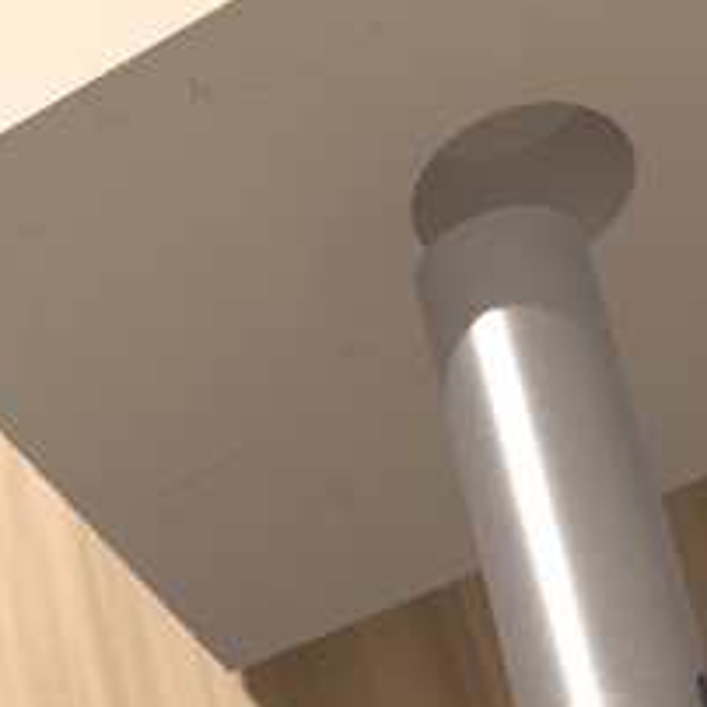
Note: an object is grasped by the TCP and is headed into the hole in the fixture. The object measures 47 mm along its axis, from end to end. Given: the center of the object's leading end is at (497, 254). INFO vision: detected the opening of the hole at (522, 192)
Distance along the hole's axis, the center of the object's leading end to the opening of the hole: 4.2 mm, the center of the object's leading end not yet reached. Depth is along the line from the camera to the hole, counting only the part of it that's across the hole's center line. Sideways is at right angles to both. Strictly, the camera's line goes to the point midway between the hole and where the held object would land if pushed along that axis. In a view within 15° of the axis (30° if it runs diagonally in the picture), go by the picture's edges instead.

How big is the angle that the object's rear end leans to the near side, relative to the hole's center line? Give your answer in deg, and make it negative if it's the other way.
-7

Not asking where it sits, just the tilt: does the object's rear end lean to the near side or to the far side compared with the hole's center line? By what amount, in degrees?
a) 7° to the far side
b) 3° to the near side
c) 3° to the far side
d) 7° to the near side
a

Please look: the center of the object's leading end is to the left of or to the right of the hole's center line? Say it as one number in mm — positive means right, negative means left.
-2

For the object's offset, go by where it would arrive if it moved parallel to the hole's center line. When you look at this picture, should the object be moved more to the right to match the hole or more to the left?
right

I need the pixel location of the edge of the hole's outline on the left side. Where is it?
(413, 227)

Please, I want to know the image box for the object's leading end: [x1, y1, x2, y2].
[424, 204, 569, 302]

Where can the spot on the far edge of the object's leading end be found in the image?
(508, 297)

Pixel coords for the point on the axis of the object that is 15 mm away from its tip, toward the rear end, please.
(556, 480)

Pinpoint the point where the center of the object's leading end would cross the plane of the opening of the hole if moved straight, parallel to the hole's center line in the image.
(484, 202)
